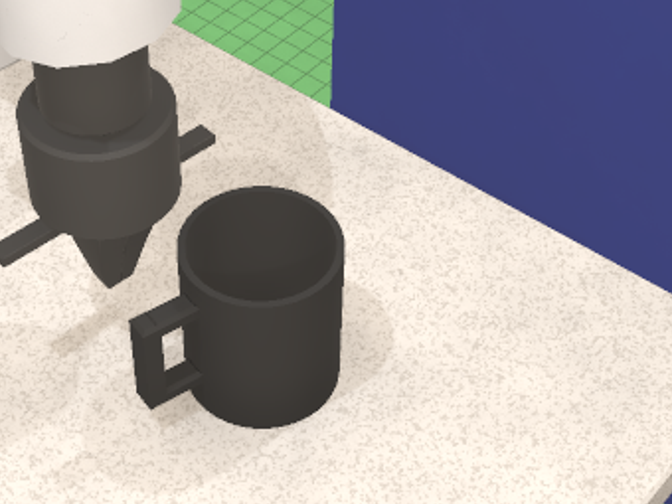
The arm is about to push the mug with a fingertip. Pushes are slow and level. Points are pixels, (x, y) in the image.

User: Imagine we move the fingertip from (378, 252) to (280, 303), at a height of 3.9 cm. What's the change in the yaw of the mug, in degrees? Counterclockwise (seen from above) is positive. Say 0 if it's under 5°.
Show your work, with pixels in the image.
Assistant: In the image, it goes mostly left.
The center of mass is at (250, 322).
The push's line passes through the center of mass.
Pushing left, through the center of mass, slides it with almost no turn.
Answer: 0
